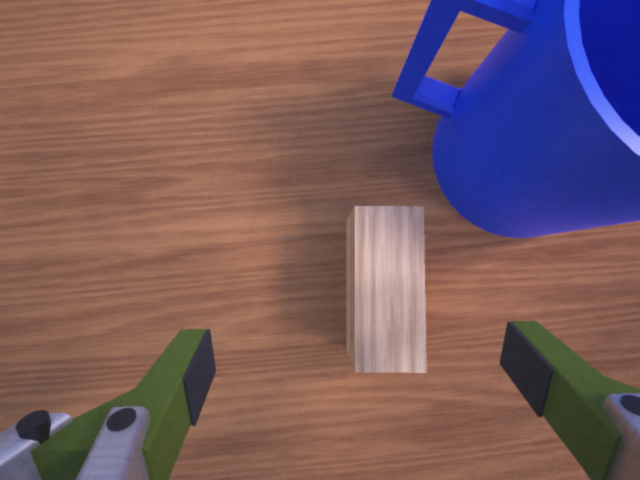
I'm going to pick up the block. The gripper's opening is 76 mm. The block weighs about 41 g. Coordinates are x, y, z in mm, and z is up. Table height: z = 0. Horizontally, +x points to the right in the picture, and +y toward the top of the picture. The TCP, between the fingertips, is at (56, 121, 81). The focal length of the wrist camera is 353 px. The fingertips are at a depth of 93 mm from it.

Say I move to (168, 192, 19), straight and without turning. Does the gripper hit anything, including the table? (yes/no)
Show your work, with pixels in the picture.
Path of the gripper's tip: (358, 346) to (587, 157)
Height above the table: 81 mm to 19 mm
After 61 mm, a finger hits the mug at (622, 220).
Answer: yes

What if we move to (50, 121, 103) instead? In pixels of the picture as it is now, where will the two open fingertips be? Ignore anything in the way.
(148, 375) and (529, 365)

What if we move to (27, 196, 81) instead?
(116, 77) and (388, 71)

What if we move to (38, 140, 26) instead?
(210, 273) and (391, 269)

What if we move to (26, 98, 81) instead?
(92, 442) and (388, 434)
